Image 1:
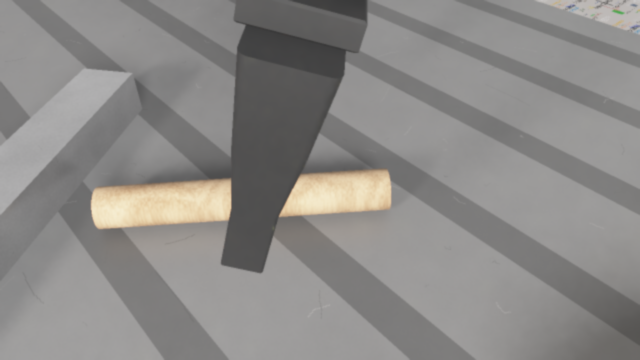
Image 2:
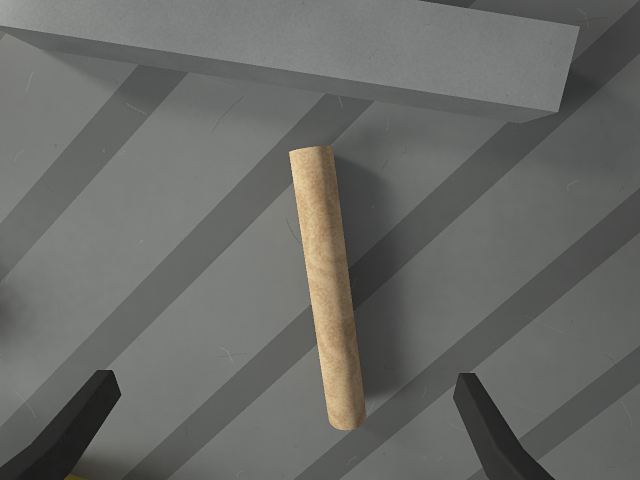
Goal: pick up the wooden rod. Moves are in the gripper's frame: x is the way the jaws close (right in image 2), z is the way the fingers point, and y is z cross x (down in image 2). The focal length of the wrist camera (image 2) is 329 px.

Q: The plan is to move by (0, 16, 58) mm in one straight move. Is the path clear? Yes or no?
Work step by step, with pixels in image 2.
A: Path of the gripper's tip: (286, 384) to (299, 310)
Height above the table: 49 mm to -11 mm
After 49 mm, a finger hits the table at (182, 329).
Answer: No

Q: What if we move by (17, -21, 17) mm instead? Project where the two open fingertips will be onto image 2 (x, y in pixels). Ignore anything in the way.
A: (183, 294) and (501, 296)

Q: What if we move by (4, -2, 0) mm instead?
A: (130, 379) and (470, 382)

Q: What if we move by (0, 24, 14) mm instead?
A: (154, 400) and (430, 403)

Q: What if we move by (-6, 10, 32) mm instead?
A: (152, 337) and (406, 339)

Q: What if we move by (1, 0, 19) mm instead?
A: (148, 341) and (438, 343)

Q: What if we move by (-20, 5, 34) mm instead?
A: (117, 324) and (372, 326)

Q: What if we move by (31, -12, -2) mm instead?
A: (211, 360) and (573, 363)
